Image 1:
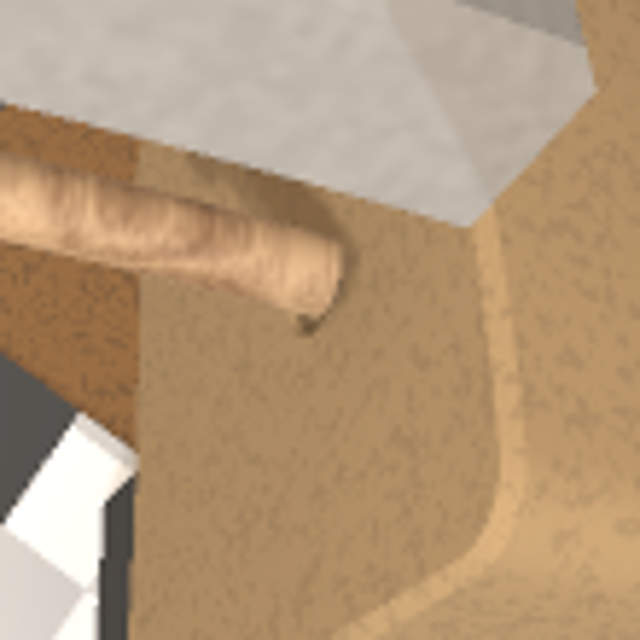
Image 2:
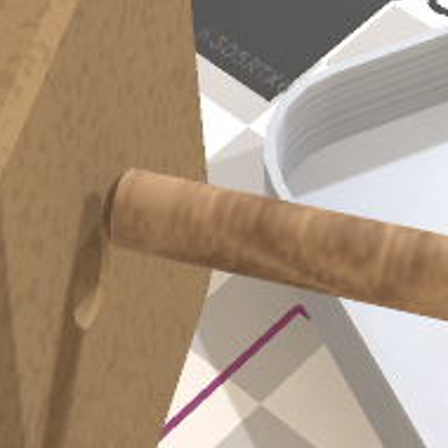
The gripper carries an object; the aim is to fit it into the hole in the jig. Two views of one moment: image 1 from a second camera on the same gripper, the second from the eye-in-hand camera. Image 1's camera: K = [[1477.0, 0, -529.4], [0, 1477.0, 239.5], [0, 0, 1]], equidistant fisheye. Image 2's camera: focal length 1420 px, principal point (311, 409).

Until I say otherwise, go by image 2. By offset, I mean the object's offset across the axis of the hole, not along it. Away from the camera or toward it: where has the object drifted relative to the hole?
Toward it
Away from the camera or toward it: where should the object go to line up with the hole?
Away from it
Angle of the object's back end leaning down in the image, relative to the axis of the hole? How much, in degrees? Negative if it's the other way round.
2
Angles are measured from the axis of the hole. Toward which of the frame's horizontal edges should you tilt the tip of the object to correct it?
Toward the bottom edge
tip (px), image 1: (332, 279)
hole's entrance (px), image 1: (312, 285)
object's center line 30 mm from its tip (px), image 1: (18, 199)
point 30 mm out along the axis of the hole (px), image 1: (14, 220)
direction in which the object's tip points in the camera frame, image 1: [0.97, 0.23, -0.13]
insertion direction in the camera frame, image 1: [0.97, 0.20, -0.12]
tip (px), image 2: (112, 205)
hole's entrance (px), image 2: (92, 277)
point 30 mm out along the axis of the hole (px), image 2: (415, 339)
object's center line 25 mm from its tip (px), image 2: (388, 265)
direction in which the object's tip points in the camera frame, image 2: [-0.97, -0.23, 0.13]
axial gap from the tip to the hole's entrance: 1.7 mm
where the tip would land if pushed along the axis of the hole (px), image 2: (94, 202)
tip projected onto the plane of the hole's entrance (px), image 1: (348, 283)
